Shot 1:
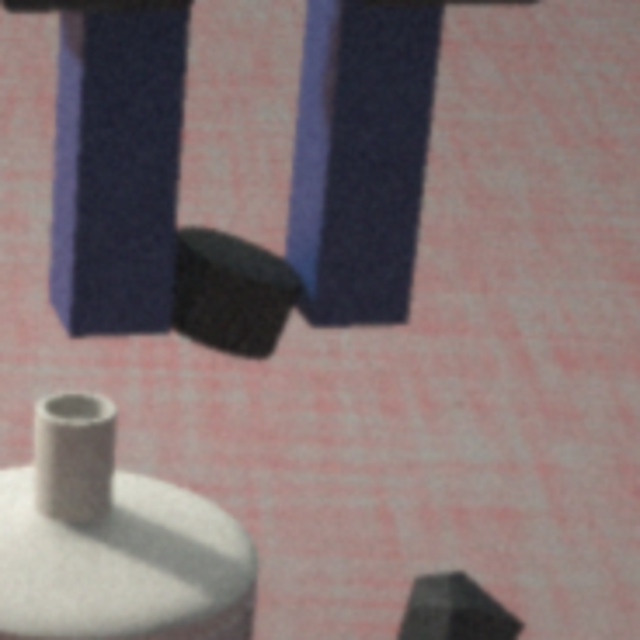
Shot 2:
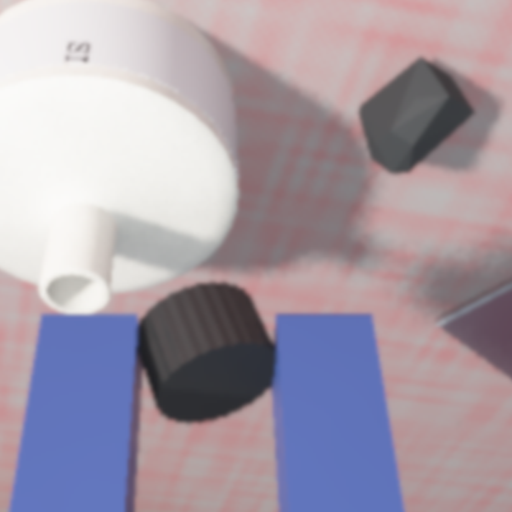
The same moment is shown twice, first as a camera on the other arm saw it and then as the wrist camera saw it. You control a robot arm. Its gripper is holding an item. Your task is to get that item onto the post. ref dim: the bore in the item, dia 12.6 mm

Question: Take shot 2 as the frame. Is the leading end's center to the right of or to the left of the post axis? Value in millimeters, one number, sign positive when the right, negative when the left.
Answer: 18
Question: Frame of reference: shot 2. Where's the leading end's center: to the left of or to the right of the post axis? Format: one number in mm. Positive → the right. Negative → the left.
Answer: 18
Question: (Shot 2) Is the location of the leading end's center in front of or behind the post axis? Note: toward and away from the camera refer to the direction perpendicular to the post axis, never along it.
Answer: in front
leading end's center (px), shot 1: (210, 328)
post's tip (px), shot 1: (76, 407)
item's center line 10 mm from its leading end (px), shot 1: (238, 262)
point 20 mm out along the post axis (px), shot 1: (83, 266)
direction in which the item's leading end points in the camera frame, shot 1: [-0.34, 0.86, 0.39]
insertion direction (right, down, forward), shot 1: [-0.02, 0.90, 0.44]
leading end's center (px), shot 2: (194, 323)
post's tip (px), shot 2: (75, 293)
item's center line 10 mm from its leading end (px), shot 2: (216, 379)
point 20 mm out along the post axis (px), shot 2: (60, 403)
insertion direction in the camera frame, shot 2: [0.00, -0.71, 0.70]
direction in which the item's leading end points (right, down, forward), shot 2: [-0.32, -0.69, 0.65]
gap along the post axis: 9 mm
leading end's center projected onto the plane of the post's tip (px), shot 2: (195, 276)
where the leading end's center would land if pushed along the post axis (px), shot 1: (205, 390)
